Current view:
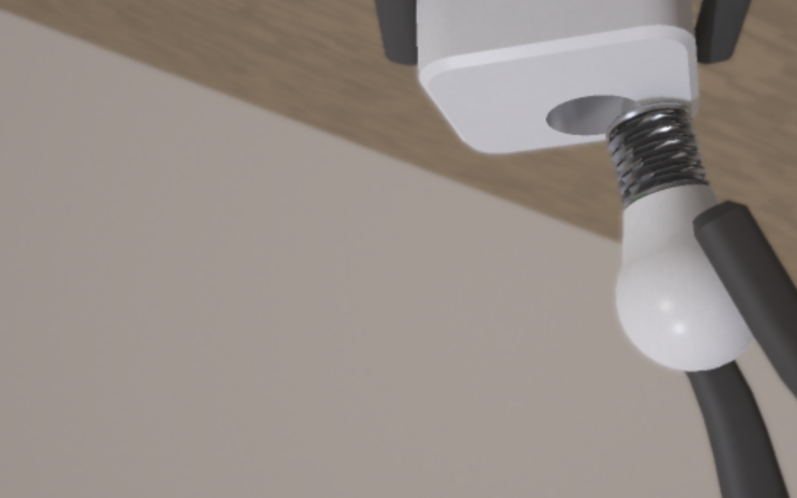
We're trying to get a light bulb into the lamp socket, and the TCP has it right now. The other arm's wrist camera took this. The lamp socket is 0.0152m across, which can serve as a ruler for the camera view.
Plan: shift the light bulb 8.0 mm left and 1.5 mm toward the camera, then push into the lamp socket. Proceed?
Not yet. Tilt the light bulb's back end 8.9 degrees left, pivoting on its leading end. Then make that move, and guide it straight in.
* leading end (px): [646, 121]
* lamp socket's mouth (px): [594, 116]
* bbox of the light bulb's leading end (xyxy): [604, 99, 688, 141]
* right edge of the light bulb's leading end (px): [689, 110]
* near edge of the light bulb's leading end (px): [646, 102]
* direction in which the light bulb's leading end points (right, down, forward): [-0.20, -0.95, 0.24]
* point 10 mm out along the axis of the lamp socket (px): [598, 177]
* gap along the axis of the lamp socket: 1.1 mm
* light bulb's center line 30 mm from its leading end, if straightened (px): [662, 309]
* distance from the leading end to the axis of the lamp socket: 8.2 mm
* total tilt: 9.0 degrees
